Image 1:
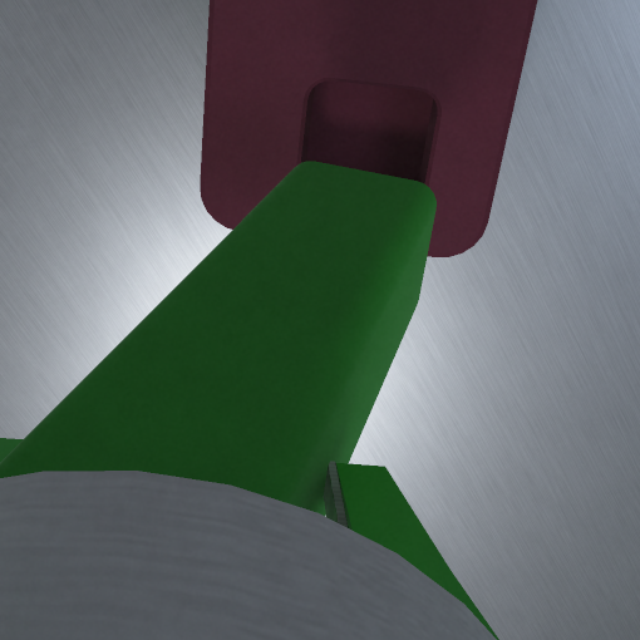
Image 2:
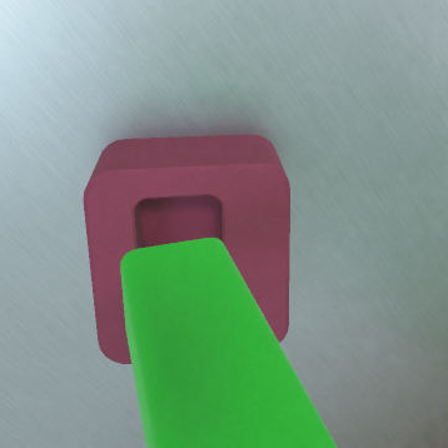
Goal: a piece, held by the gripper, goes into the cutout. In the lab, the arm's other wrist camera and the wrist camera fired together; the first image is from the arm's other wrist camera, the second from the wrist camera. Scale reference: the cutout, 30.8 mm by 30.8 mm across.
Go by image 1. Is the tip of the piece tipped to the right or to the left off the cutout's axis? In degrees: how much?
right, 11°
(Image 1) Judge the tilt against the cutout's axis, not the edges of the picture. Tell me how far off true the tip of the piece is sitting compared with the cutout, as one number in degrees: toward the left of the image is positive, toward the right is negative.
-11°
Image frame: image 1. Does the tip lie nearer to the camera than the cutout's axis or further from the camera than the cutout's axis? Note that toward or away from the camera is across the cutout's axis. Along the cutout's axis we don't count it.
further
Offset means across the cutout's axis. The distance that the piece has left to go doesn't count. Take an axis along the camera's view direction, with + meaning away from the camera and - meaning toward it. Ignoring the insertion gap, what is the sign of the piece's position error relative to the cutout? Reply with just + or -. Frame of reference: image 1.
+
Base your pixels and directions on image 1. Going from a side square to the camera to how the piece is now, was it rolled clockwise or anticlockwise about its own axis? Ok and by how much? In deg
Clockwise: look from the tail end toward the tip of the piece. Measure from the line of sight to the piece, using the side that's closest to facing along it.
anticlockwise, 23°
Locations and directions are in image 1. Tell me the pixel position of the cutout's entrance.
[365, 149]
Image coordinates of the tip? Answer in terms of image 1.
[354, 240]
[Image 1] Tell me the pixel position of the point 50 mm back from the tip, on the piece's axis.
[275, 359]
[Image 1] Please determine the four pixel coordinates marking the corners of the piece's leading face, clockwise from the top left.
[292, 156], [440, 185], [414, 320], [278, 288]
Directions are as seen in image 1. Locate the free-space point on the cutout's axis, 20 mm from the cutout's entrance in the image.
[362, 177]
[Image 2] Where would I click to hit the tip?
[176, 289]
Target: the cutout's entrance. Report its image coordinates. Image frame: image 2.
[179, 237]
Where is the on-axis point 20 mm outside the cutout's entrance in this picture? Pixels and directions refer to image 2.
[178, 265]
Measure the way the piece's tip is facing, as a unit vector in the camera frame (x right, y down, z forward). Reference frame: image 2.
[-0.36, -0.29, 0.89]
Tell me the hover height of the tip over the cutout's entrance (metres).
0.0428 m
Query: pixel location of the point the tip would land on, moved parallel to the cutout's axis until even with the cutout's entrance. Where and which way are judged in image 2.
[179, 224]
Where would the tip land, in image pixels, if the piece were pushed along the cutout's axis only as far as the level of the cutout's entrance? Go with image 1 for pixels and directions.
[363, 170]
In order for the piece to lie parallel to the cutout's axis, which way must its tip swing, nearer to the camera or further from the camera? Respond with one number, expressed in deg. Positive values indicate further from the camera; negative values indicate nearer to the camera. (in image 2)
-1
